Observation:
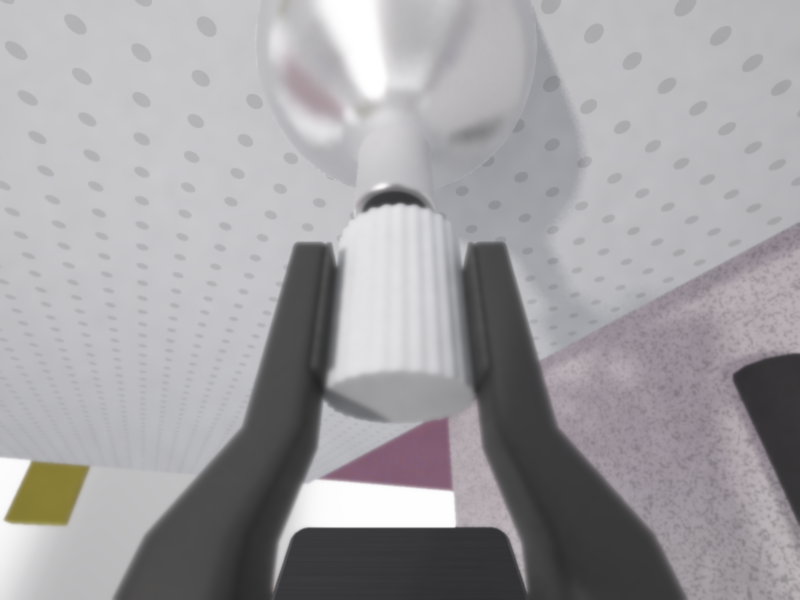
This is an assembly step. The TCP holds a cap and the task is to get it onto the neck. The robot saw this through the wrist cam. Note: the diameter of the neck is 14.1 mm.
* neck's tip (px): (394, 216)
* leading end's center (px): (399, 248)
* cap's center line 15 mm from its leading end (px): (399, 329)
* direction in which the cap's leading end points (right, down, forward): [0.00, -0.83, 0.55]
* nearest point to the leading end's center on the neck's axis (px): (394, 248)
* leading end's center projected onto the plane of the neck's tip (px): (399, 216)
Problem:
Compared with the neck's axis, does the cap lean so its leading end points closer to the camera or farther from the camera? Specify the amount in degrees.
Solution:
0°
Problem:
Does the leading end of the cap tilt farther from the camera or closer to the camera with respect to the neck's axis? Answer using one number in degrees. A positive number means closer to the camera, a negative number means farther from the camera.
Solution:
0
